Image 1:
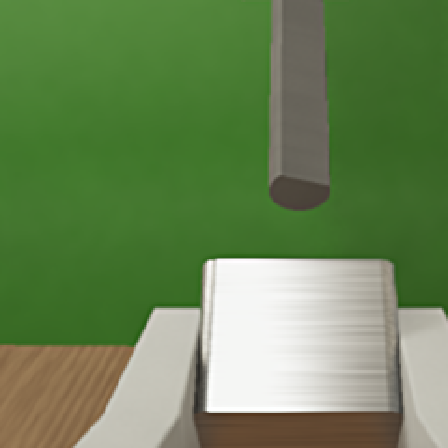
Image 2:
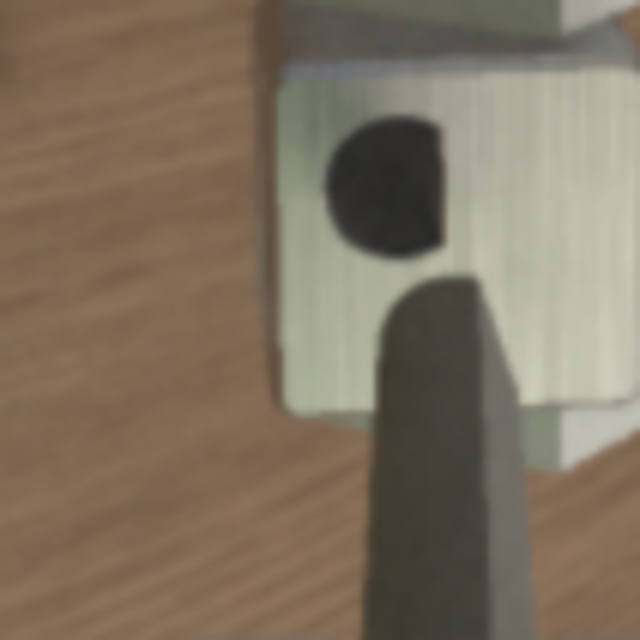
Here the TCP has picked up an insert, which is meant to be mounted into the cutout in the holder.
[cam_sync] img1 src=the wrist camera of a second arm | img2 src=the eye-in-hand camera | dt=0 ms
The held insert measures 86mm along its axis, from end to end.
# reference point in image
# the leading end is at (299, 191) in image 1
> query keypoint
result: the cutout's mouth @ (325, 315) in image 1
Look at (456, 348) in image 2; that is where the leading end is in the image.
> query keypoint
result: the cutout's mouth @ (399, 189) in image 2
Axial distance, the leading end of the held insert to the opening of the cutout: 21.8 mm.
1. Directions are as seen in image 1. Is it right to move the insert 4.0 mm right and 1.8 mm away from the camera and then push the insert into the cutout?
Not yet. Swing the insert's rear end 5.7° toward the camera, pivoting on its leading end. Turn it 18.0° clockwise, as seen from its rear end. Then make that move, and guide it straight in.
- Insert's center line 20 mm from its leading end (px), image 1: (298, 105)
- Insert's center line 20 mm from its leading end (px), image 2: (458, 471)
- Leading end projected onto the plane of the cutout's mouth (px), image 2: (424, 242)
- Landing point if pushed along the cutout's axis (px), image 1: (299, 310)
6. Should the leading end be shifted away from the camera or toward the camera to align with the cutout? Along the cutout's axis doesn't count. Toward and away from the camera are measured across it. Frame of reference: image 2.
Toward
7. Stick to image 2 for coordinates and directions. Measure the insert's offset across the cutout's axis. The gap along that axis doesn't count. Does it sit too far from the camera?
Yes.
